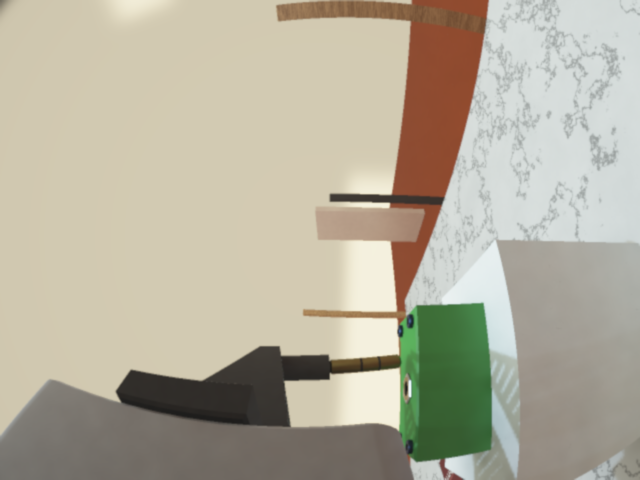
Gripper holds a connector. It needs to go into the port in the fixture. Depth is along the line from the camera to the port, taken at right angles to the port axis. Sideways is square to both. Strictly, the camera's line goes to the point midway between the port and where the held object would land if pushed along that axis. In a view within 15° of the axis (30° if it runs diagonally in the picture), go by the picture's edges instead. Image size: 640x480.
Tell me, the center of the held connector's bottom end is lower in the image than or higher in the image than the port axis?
higher
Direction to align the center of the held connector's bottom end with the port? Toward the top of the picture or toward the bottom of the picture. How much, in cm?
1.2 cm down
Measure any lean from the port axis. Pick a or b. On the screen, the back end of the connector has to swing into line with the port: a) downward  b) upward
b
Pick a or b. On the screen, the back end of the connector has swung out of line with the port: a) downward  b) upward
a
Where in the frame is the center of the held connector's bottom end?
(399, 361)
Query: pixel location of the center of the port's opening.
(406, 388)
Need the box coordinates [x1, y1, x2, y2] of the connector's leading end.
[398, 356, 401, 366]
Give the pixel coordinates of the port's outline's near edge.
(408, 389)
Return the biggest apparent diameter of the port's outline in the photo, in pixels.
15
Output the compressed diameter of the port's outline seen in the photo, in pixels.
4
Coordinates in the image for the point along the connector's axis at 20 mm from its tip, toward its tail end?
(353, 365)
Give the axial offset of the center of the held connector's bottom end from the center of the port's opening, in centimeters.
0.3
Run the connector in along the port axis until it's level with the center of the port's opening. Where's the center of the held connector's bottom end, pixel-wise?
(406, 360)
